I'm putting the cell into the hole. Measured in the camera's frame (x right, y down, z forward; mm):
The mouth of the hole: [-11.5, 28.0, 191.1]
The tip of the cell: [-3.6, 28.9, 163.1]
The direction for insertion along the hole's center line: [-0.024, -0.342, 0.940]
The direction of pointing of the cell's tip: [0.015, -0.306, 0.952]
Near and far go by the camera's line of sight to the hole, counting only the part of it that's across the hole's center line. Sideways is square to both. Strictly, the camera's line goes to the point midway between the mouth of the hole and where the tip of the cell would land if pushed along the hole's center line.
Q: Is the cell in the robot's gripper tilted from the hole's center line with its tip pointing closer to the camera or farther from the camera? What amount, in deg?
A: farther, 2°
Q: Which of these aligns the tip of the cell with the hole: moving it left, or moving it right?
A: left
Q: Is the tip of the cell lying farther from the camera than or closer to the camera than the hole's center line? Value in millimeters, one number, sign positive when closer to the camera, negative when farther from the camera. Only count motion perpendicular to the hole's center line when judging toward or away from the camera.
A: 9.0
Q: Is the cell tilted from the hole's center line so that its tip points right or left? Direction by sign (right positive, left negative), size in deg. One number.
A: 2
